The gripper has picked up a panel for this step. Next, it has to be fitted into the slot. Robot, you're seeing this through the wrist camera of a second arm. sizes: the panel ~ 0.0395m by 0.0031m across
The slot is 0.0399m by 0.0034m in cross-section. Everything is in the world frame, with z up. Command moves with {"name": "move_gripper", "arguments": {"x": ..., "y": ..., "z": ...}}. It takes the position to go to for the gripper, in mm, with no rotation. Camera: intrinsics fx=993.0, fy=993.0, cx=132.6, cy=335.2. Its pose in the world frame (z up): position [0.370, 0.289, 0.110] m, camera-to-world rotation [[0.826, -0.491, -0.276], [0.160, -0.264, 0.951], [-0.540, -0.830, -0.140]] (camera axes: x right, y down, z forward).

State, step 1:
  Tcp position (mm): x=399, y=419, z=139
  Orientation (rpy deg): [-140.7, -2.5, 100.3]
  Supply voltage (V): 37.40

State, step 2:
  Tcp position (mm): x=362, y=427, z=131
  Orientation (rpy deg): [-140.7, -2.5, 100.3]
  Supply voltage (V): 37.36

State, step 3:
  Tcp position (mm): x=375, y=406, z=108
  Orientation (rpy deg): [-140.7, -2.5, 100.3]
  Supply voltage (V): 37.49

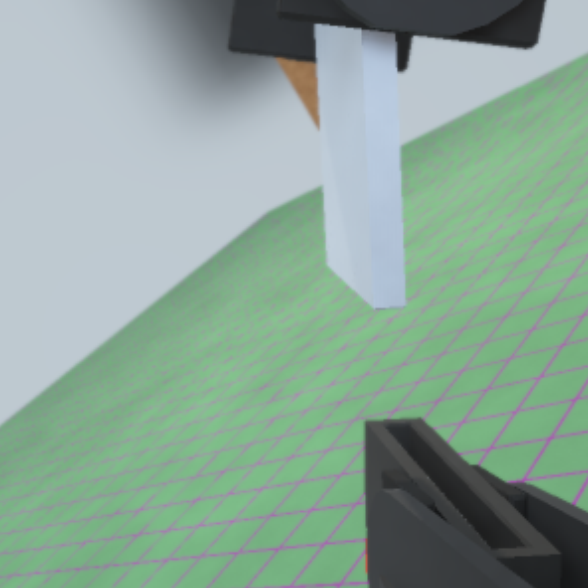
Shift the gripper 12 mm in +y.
{"name": "move_gripper", "arguments": {"x": 375, "y": 418, "z": 108}}
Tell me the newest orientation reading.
[-140.7, -2.5, 100.3]
